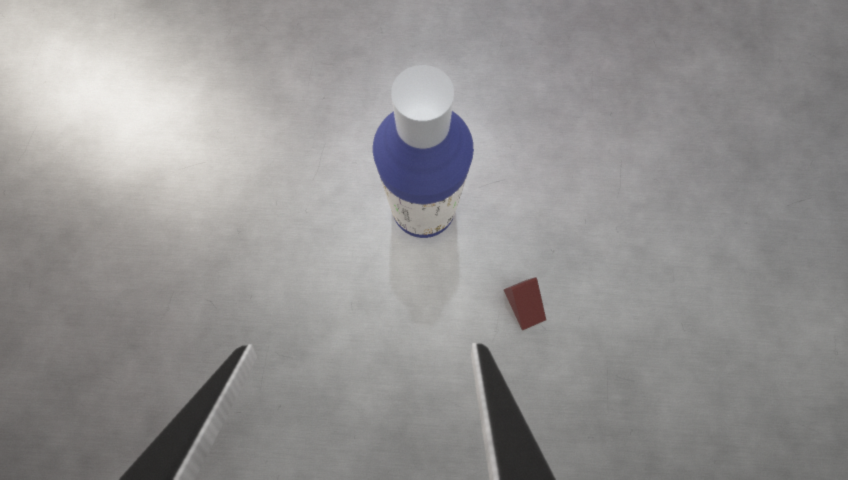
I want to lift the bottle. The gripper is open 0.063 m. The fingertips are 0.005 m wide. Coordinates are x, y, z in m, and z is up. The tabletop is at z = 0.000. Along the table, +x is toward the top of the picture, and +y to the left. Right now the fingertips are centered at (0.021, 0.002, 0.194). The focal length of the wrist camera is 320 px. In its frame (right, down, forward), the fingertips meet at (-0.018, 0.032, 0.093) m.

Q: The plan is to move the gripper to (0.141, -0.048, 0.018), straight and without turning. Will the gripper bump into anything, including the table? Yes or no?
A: Yes

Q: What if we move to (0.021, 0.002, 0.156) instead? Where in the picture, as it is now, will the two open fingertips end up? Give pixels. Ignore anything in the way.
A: (303, 337) and (457, 336)

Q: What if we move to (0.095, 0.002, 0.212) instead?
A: (251, 85) and (472, 84)
